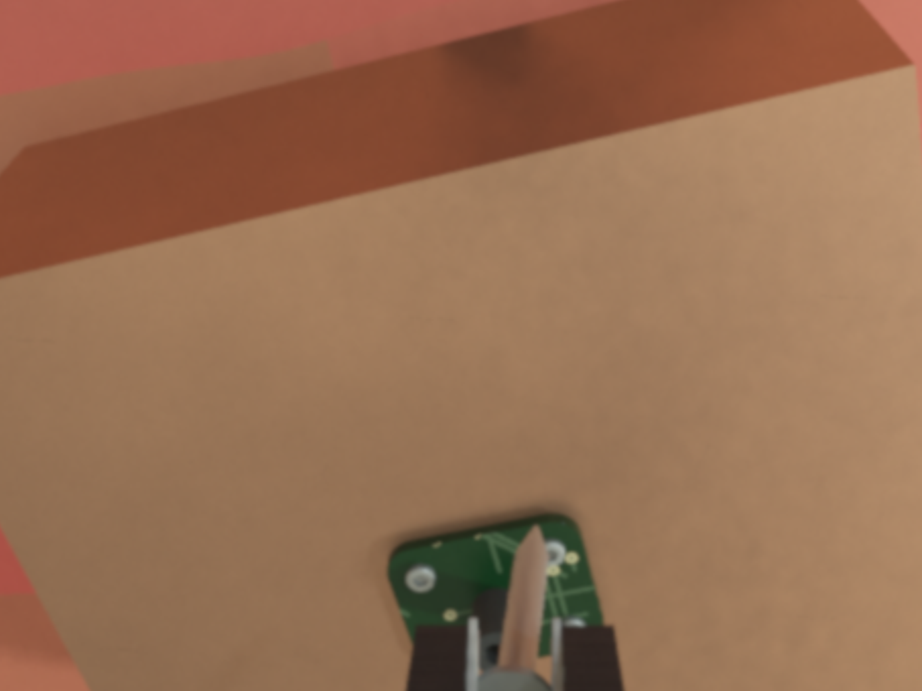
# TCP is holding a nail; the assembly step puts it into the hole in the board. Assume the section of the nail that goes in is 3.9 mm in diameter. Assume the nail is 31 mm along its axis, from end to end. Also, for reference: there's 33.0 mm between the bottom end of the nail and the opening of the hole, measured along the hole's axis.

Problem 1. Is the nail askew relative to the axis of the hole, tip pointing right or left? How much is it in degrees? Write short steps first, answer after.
Tip at x=536, y=527
20 mm back along its center line: x=521, y=634
If it were straight, that would be at x=538, y=635
The difference has a component of 17.5 px left
At about 9.29 px/mm, that's 17.5 / 9.29 = 1.9 mm
Its back end leans asin(1.9 / 20) = 5° that way, so its tip points right
Final answer: right, 5°
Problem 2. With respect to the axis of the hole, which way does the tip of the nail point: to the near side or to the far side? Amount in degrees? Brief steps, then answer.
If it were straight, the nail would be seen about 35° from end-on
It's seen about 35° from end-on
Its back end leans 35 - 35 = 0°
Final answer: 0°
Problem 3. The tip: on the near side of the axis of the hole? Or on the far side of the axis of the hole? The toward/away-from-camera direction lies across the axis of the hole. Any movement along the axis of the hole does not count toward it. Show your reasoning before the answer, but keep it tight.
Tip at x=536, y=527, hole at x=497, y=654
Gap along the axis ≈ 33.0 mm
Pushed straight in, it lands at x=533, y=392
Its miss has a component of 261.3 px to the near side
Scale that way ≈ 5.42 px/mm
Offset = 261.3 / 5.42 = 48.2 mm
Final answer: near side
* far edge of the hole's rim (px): x=497, y=664
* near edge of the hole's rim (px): x=497, y=643
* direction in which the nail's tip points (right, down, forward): [0.09, -0.53, 0.84]
